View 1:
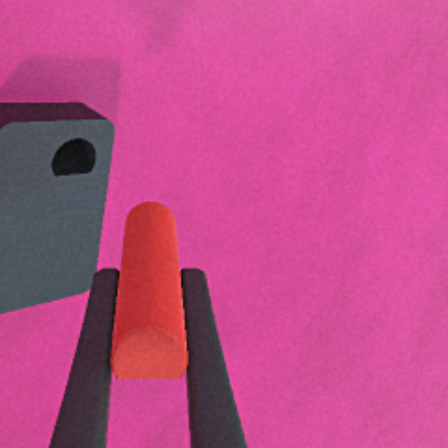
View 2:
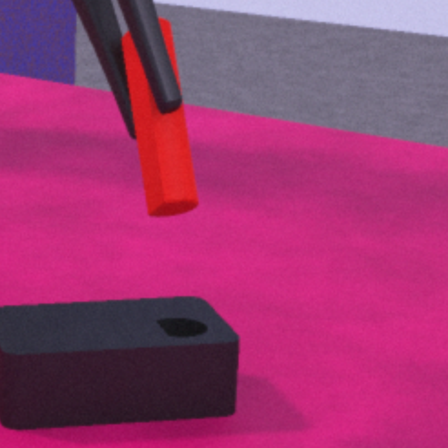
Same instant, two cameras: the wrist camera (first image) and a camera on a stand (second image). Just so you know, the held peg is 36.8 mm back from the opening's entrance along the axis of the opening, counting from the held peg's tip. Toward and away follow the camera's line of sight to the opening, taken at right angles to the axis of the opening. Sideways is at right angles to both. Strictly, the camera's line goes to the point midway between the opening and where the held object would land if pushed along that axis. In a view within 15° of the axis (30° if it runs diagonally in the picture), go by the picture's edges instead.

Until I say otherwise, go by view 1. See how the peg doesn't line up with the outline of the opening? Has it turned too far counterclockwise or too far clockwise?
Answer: counterclockwise
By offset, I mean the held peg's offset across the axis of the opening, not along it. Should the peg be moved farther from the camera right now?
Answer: No
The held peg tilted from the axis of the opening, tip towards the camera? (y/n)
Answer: No
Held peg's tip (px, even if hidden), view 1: [150, 224]
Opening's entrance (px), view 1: [74, 161]
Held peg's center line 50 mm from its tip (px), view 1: [149, 354]
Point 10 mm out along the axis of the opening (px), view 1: [86, 172]
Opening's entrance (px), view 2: [178, 327]
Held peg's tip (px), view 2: [171, 209]
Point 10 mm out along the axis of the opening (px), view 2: [180, 293]
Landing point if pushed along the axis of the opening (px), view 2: [166, 339]
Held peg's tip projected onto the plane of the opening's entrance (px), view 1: [95, 175]
